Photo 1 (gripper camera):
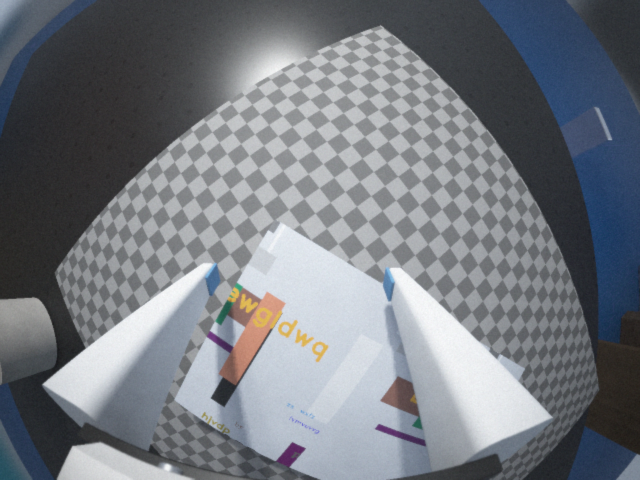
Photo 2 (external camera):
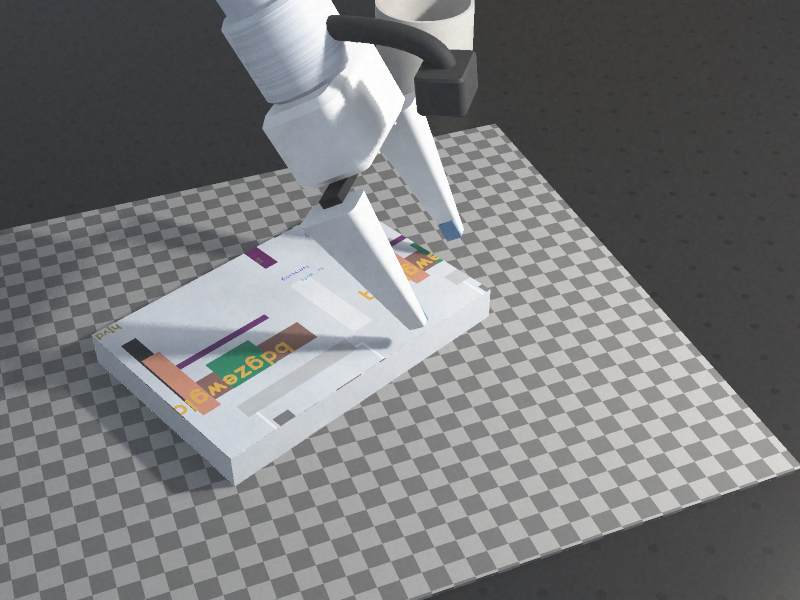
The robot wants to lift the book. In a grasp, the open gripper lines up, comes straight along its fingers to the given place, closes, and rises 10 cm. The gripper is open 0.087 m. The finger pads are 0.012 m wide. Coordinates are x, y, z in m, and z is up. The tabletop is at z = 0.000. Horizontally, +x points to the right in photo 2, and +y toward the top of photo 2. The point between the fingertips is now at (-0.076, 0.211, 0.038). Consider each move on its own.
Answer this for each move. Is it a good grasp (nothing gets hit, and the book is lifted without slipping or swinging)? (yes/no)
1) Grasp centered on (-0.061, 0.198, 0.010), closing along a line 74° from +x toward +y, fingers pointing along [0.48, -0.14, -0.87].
no
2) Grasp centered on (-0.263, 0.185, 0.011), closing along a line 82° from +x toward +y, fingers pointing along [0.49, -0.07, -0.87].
no
